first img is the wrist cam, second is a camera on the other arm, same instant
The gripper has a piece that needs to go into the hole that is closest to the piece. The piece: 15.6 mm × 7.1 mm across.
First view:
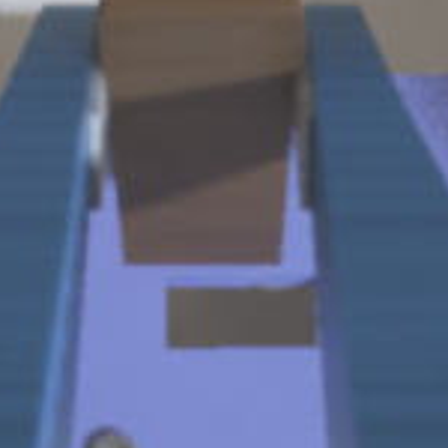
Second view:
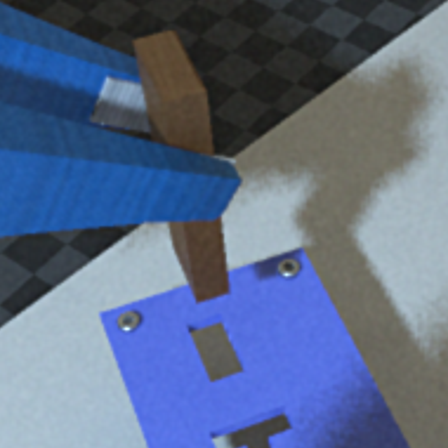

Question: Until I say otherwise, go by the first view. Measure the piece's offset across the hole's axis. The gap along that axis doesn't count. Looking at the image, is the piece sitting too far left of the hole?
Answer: Yes
